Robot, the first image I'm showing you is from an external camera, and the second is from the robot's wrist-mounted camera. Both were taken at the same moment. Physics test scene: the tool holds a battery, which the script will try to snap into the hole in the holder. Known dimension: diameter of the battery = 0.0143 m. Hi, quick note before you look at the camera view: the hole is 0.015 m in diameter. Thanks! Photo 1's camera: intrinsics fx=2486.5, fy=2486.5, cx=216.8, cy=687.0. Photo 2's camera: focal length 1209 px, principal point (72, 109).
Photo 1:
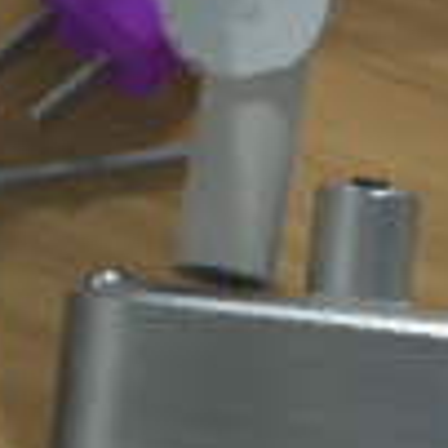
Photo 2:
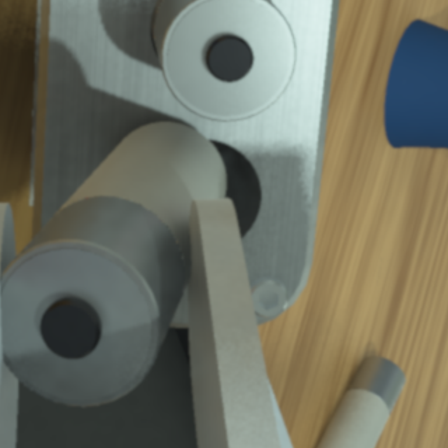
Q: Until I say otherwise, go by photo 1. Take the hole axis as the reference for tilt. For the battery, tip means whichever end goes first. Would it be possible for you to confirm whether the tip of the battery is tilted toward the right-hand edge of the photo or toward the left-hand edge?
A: It is tilted toward the left-hand edge.
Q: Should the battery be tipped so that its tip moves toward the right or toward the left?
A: Its tip should move toward the right.
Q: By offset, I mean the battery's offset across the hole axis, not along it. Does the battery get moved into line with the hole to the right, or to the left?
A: left
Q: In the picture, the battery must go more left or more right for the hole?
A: More left
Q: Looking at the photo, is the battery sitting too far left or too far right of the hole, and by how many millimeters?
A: Too far right, 2.8 mm
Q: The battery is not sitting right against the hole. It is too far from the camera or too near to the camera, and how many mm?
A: Too far from the camera, by 4.3 mm.
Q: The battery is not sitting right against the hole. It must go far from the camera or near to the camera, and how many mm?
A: Near to the camera, by 4.3 mm.
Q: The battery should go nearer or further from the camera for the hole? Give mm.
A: Nearer, 4.3 mm.
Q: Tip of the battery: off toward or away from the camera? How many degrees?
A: Toward, 12°
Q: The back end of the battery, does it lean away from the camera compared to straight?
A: Yes
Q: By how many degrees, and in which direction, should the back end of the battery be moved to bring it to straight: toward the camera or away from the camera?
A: 12°, toward the camera
